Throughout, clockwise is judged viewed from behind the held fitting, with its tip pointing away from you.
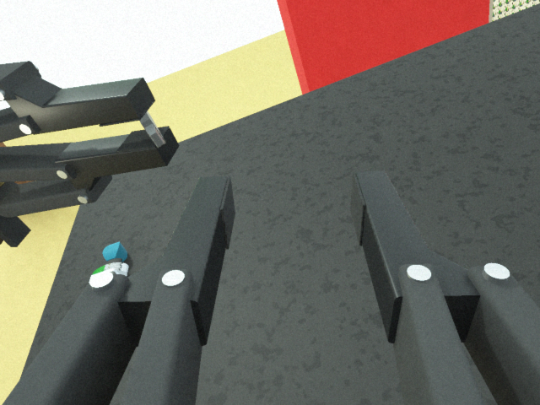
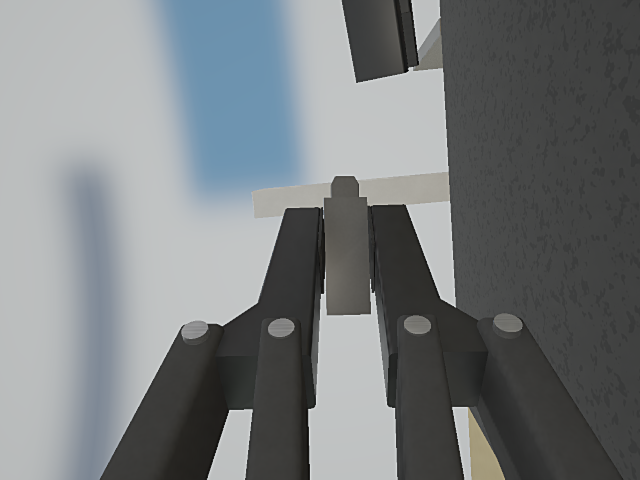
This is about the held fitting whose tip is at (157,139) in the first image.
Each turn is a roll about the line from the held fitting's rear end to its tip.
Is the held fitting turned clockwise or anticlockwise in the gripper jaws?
clockwise
